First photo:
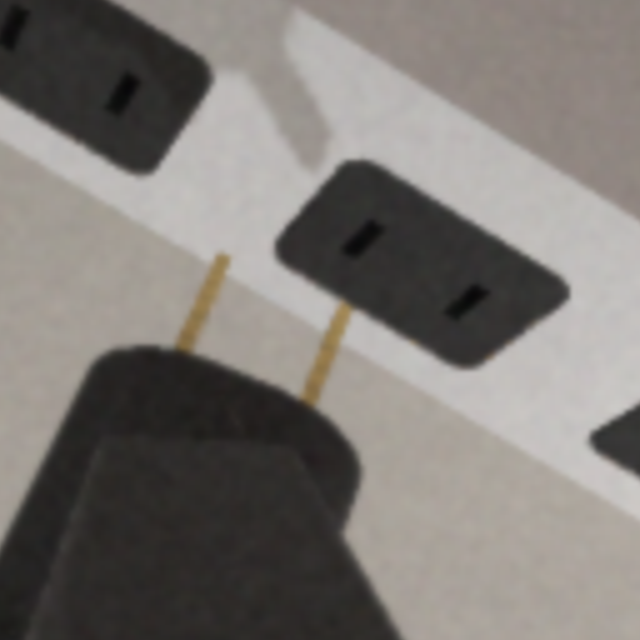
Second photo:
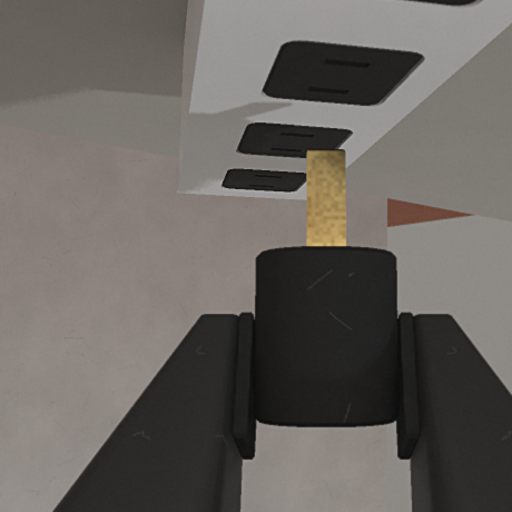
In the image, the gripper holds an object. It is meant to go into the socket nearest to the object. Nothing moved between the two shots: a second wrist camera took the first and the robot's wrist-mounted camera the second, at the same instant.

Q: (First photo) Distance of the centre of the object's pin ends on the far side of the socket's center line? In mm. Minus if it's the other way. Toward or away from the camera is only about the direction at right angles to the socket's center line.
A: -1.9
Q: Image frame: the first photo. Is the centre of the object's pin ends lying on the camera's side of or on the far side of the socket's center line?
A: camera's side
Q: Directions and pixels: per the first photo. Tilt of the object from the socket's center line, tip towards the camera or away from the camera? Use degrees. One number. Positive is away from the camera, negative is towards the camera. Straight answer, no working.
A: -1
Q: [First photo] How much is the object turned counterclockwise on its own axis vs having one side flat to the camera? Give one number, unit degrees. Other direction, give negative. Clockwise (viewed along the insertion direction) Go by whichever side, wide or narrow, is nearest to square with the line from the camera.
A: 1
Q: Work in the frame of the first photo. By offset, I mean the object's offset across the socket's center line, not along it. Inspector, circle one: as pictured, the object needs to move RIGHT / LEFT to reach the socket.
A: Right
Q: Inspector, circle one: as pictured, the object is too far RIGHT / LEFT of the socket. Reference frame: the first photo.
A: Left
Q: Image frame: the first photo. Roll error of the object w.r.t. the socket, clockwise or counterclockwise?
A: counterclockwise
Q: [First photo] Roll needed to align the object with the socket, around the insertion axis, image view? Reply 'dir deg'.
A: cw 13
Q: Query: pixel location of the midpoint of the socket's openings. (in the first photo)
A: (414, 271)
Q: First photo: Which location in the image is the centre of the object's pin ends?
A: (280, 293)
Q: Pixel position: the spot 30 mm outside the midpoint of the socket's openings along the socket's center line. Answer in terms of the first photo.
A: (322, 510)
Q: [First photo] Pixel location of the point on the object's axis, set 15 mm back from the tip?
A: (228, 415)
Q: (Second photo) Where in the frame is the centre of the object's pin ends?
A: (326, 159)
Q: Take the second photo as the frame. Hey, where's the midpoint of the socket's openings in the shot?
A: (337, 77)
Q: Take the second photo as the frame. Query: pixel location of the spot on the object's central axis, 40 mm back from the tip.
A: (326, 396)
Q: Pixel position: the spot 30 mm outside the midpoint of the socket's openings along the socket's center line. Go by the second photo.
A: (334, 266)
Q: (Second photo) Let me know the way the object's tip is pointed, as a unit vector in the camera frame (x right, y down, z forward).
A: [0.00, -0.99, 0.14]
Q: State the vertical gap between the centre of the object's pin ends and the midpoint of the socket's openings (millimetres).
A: 10.5 mm
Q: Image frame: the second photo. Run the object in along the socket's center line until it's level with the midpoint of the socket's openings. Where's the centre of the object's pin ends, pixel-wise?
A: (327, 100)
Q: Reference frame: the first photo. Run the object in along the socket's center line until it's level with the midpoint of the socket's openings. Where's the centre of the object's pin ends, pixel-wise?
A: (313, 218)
